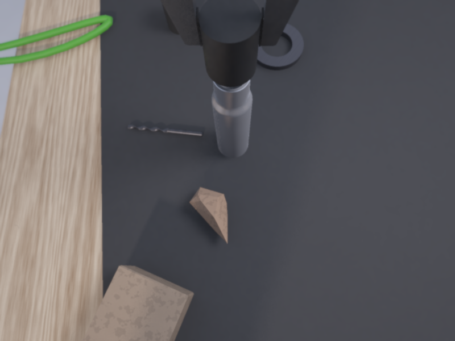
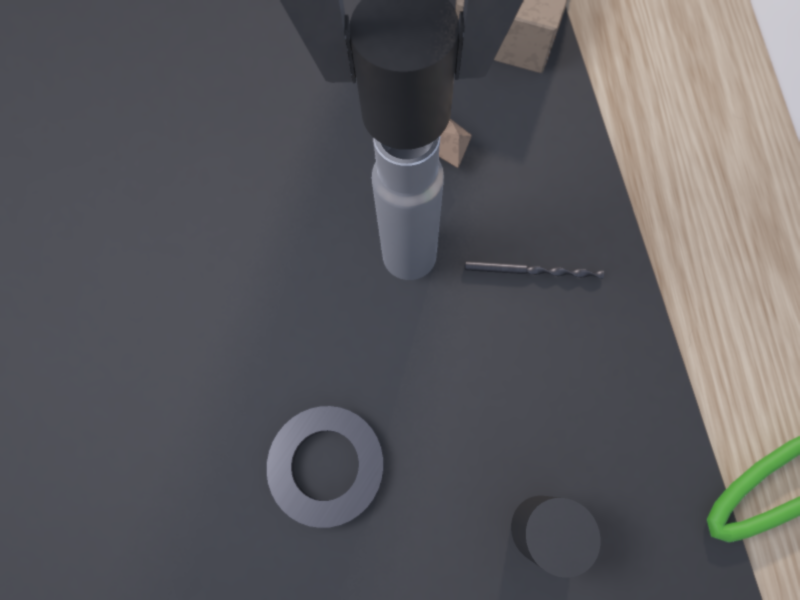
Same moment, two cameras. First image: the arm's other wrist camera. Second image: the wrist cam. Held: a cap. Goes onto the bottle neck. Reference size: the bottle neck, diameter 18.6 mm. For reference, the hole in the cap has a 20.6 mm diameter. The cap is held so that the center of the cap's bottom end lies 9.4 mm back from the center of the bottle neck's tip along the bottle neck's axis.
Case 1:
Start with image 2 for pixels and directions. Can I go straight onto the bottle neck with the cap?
No. Move the cap 0.9 mm closer to the camera. Then push it straight on.
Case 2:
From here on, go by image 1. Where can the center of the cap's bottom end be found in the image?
(231, 65)
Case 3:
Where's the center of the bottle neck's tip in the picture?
(231, 75)
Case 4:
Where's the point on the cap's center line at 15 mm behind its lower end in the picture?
(230, 43)
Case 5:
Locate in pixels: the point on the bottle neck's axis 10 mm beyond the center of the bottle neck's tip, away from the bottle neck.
(231, 62)
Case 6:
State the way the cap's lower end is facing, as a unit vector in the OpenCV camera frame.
[0.02, 0.30, 0.95]
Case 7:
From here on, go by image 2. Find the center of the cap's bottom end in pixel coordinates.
(406, 111)
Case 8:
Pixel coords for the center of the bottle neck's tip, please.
(406, 135)
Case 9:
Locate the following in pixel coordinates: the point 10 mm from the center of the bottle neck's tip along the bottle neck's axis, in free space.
(406, 113)
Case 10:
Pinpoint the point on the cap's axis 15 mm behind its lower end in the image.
(405, 72)
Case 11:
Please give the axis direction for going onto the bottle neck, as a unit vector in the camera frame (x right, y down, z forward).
[0.02, 0.30, 0.95]
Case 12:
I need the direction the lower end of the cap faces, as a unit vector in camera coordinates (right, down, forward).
[0.02, 0.30, 0.95]
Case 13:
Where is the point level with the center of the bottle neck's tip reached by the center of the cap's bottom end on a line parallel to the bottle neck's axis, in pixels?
(406, 132)
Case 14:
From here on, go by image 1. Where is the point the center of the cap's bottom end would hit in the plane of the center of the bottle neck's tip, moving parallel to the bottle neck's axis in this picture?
(231, 77)
